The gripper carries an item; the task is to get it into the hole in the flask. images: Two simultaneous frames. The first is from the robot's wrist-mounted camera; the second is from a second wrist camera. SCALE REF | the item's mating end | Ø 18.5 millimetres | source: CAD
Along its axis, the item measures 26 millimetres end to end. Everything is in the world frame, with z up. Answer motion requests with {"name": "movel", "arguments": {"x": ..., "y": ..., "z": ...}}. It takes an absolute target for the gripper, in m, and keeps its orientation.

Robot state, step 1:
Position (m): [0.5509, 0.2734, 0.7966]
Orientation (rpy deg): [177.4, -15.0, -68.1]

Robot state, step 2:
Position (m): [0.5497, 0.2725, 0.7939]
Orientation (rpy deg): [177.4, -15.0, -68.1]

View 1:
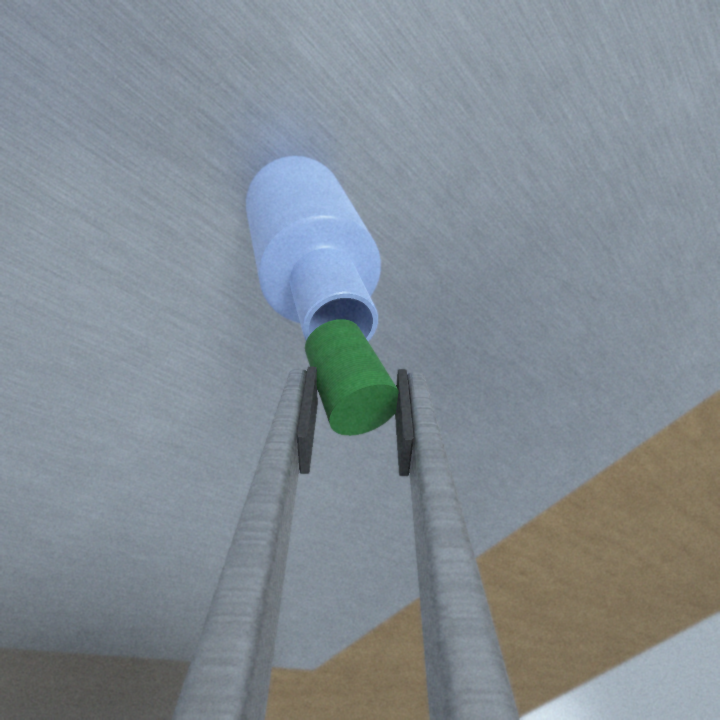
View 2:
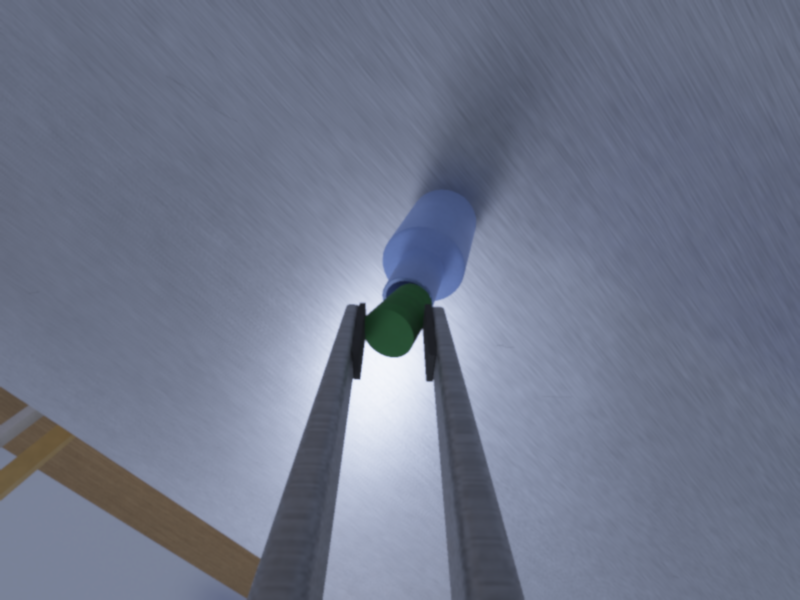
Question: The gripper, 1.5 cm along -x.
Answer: {"name": "movel", "arguments": {"x": 0.5347, "y": 0.2725, "z": 0.7939}}

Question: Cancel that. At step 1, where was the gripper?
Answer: [0.5509, 0.2734, 0.7966]

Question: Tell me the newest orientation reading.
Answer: [177.4, -15.0, -68.1]
